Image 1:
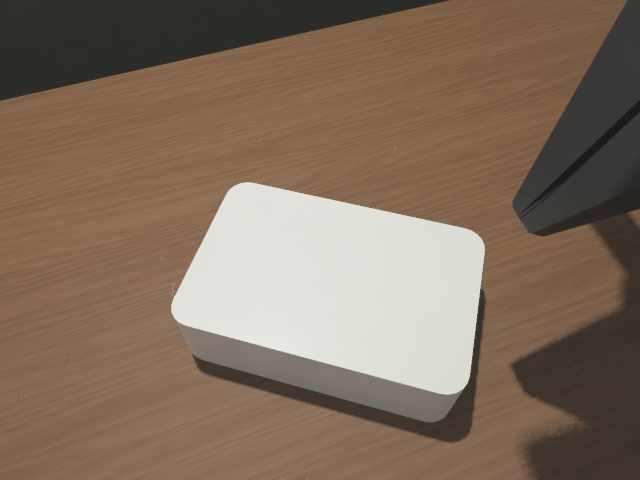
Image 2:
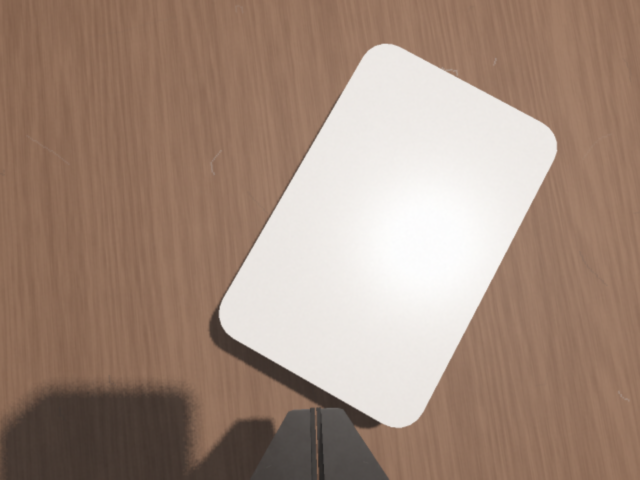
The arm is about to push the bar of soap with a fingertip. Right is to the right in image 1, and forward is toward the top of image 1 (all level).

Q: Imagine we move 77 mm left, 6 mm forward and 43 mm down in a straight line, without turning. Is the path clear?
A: No
